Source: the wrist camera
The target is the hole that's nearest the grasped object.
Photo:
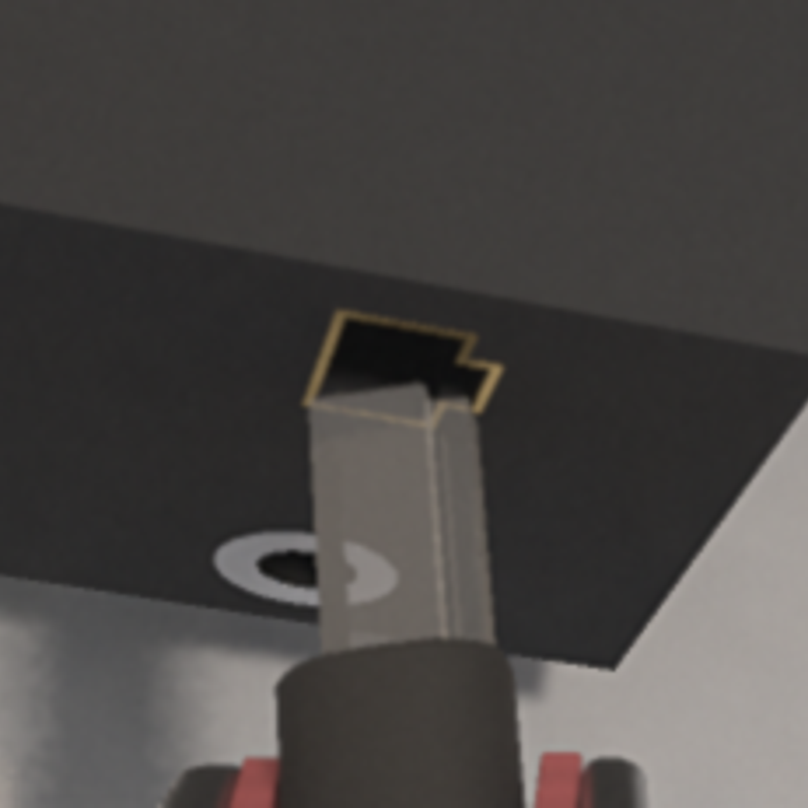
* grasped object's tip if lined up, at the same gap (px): (380, 418)
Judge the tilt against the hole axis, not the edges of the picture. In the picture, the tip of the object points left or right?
left
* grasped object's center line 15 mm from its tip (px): (396, 672)
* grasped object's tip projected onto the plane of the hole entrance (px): (387, 372)
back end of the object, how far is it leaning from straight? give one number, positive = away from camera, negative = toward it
+6°
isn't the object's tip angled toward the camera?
yes
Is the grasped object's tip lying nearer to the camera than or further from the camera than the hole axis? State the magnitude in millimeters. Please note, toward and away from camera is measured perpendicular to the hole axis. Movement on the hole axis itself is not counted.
0 mm
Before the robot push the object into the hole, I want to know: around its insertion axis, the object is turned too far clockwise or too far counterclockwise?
Too far counterclockwise
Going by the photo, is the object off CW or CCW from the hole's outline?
It's off 18° CCW.
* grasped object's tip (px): (380, 419)
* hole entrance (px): (388, 371)
